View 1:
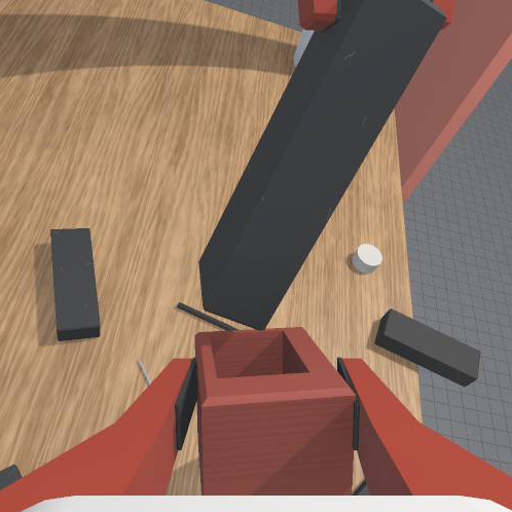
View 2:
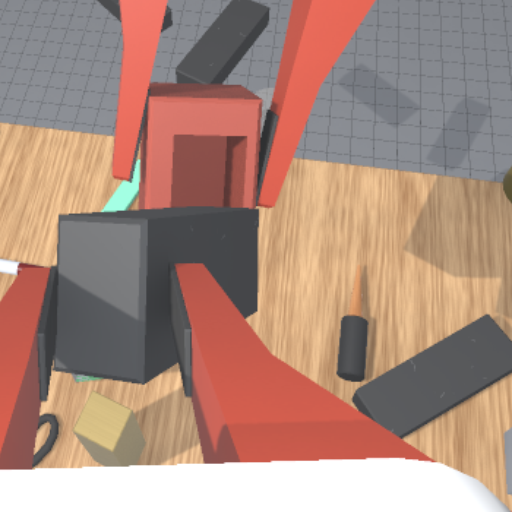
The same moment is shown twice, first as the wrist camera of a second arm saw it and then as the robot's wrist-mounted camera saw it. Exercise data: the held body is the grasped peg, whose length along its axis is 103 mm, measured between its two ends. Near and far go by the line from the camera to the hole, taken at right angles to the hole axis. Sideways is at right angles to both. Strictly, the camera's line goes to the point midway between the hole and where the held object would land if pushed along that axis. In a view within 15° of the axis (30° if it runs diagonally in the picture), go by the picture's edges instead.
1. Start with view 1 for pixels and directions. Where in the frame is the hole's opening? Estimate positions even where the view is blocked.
[254, 351]
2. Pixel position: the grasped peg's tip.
[227, 296]
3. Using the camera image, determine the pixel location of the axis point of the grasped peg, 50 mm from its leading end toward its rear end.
[298, 166]
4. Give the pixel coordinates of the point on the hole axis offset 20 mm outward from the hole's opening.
[253, 288]
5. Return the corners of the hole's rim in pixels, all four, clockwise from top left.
[209, 334], [282, 330], [309, 372], [216, 378]
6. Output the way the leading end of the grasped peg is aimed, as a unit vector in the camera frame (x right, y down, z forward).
[-0.46, 0.82, 0.34]
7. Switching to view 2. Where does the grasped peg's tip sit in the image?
[227, 256]
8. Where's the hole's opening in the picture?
[207, 188]
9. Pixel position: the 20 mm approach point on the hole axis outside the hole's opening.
[216, 204]
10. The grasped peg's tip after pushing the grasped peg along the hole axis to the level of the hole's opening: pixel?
[222, 244]
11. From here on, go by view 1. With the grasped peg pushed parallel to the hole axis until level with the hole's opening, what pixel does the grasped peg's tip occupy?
[228, 331]
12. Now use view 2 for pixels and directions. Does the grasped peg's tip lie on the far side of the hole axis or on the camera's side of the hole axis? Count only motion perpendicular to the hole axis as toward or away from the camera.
far side
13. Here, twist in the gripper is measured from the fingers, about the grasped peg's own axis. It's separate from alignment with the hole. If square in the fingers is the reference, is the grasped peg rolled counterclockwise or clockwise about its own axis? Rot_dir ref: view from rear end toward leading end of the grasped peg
clockwise
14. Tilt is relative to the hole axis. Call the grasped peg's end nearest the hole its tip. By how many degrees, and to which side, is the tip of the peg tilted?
16° to the right
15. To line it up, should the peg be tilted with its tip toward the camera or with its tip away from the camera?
Tilt it 25° with its tip toward the camera.
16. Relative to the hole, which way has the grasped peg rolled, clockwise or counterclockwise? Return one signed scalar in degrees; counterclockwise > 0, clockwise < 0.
3
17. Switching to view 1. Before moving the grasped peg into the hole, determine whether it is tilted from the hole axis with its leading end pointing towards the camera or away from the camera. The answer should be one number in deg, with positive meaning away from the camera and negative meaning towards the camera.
12
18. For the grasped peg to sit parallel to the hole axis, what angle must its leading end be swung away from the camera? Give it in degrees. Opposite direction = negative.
-12
